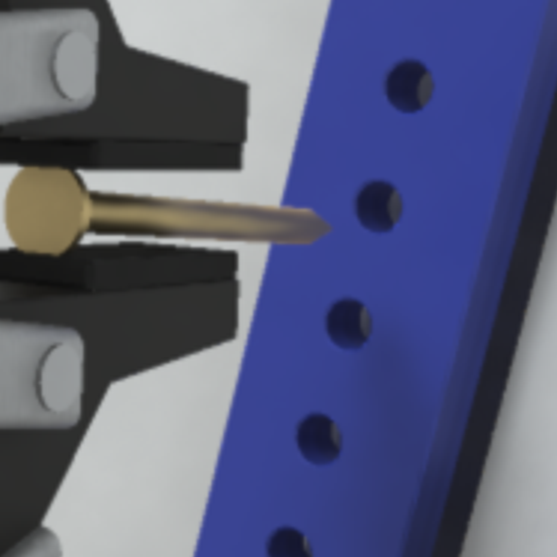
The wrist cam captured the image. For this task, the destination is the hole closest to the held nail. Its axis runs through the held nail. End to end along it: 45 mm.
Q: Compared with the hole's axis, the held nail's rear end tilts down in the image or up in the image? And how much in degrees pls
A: up, 2.4°
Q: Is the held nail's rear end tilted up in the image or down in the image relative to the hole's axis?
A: up
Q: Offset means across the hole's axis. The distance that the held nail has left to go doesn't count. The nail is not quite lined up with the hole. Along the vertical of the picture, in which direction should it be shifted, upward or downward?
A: Upward
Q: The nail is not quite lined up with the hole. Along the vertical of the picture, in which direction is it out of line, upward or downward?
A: Downward
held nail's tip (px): [330, 228]
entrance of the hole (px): [377, 207]
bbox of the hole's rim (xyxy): [354, 181, 400, 233]
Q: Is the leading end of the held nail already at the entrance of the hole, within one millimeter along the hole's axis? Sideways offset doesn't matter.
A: no
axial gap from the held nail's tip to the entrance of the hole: 10.3 mm
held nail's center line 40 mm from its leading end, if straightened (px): [82, 233]
